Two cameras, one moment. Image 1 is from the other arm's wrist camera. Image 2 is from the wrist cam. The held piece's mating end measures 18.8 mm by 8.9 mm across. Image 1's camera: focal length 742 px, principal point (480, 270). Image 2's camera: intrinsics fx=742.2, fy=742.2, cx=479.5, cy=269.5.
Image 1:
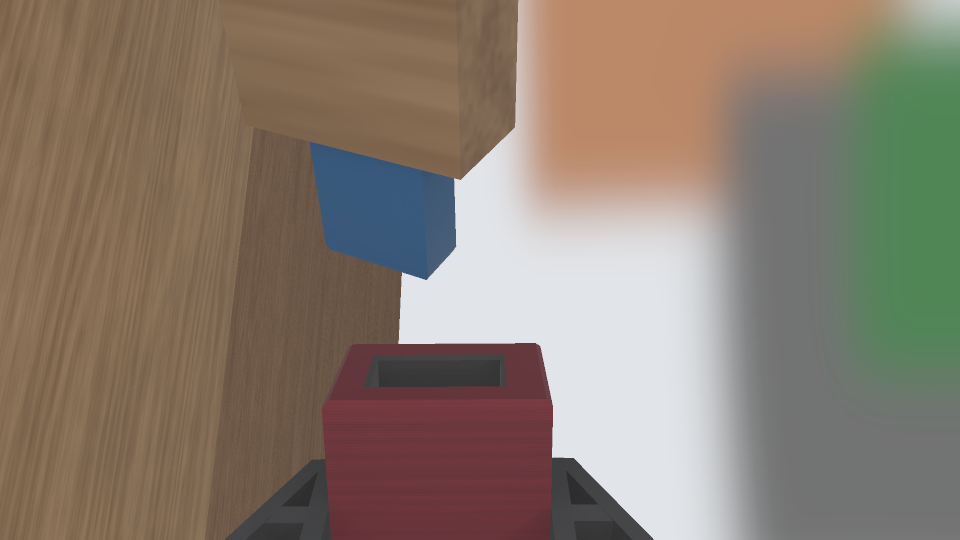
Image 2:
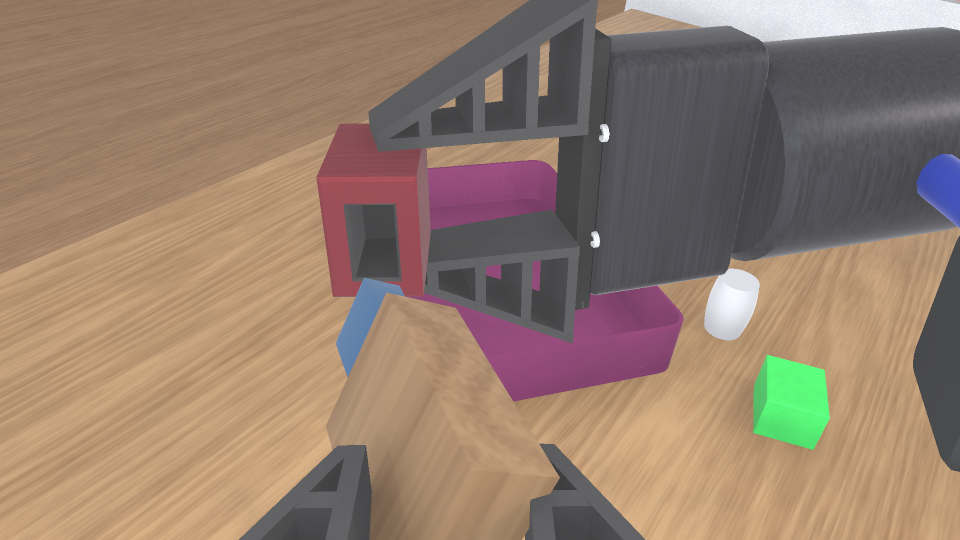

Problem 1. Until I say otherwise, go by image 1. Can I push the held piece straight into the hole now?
Not yet. Tilt the held piece's rear end 20° away from the camera, pivoting on its leading end. Twist it 27° counterclockwise, as seen from its rear end. Move the held piece 6.8 mm right. Then slide it straight in.

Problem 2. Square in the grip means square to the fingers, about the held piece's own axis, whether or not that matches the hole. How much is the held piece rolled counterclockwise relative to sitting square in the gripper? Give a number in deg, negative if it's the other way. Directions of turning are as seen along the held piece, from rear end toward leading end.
-27

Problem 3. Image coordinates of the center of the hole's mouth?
(437, 369)

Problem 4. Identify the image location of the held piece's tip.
(391, 250)

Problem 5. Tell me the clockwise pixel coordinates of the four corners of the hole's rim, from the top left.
(377, 356), (499, 355), (501, 384), (368, 385)

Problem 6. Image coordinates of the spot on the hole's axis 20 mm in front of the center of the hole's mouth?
(434, 255)

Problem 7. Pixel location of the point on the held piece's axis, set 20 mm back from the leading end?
(380, 136)

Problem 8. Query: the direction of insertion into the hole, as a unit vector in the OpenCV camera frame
[0.01, 0.96, 0.29]

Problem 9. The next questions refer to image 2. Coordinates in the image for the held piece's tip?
(366, 312)

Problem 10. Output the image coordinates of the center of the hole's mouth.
(373, 243)

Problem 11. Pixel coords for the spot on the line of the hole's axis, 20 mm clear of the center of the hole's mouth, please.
(363, 286)

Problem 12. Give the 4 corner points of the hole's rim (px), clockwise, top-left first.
(346, 206), (393, 206), (398, 278), (355, 279)

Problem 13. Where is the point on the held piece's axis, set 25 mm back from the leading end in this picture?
(394, 377)

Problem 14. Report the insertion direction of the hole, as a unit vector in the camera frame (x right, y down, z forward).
[0.00, -0.53, 0.85]

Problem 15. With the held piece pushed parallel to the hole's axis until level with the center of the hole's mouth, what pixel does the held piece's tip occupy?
(376, 266)

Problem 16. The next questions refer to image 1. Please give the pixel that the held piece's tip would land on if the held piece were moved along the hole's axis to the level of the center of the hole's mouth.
(396, 370)

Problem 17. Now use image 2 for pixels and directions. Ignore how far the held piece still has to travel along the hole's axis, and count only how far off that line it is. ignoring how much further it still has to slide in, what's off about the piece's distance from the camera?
it's too far

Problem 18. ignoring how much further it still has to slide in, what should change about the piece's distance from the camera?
make it closer
